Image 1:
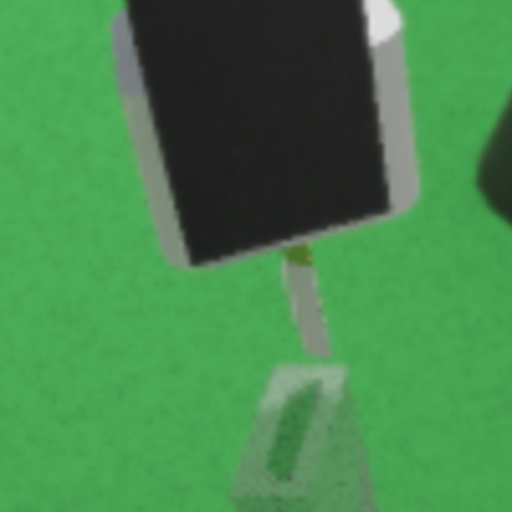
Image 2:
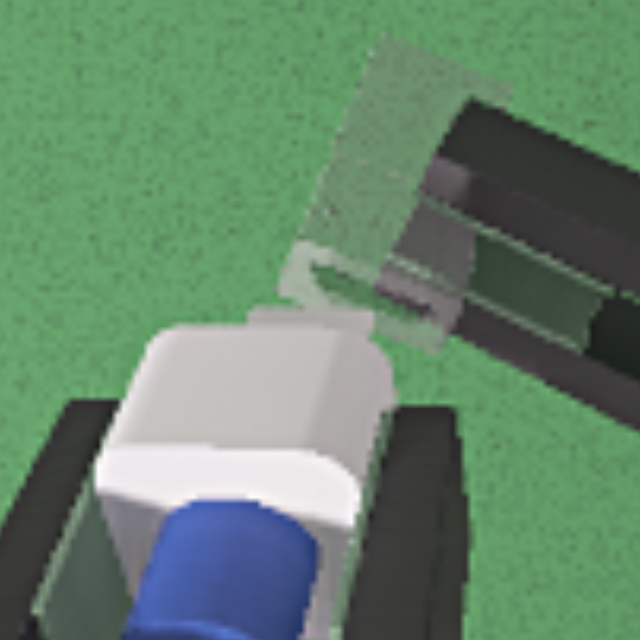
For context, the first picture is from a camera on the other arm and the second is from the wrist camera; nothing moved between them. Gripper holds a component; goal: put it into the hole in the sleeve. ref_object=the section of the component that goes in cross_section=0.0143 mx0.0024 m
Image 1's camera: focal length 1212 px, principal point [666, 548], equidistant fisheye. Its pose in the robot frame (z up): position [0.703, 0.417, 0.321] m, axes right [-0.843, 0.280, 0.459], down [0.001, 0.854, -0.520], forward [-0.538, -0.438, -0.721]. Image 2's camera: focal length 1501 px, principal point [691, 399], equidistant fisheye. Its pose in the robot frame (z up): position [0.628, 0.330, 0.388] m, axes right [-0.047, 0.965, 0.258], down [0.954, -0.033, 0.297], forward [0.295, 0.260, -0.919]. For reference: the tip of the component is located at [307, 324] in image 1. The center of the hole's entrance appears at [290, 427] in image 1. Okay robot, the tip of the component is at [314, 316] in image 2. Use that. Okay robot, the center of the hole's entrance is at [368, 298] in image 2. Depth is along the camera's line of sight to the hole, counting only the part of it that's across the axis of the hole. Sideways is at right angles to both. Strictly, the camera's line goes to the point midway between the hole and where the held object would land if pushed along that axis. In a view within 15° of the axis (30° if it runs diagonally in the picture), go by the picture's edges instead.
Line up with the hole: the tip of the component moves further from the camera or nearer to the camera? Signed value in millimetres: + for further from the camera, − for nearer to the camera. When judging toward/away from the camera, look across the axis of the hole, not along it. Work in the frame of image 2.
+3.0
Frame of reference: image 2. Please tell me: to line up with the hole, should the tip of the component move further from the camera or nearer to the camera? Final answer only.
Further
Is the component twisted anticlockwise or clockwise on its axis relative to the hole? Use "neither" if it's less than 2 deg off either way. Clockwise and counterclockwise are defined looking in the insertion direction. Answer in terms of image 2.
Anticlockwise
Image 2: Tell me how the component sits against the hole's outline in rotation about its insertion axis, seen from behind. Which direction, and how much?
Counterclockwise, 26 degrees
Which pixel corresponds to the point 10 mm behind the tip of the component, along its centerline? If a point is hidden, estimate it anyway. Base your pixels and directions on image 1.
[291, 247]
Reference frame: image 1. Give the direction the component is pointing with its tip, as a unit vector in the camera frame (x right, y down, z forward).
[-0.02, 0.66, 0.75]
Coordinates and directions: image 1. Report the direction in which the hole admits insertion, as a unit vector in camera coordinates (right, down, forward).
[-0.02, 0.66, 0.75]
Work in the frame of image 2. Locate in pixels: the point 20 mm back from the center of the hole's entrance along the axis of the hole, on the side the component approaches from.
[335, 409]
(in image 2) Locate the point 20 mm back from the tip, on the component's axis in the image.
[274, 437]
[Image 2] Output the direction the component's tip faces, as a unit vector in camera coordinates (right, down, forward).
[0.01, -0.64, 0.77]
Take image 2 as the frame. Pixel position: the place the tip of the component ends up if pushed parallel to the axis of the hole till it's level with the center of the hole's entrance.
[332, 265]
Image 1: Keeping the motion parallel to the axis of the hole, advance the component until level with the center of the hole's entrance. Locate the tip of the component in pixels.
[323, 394]
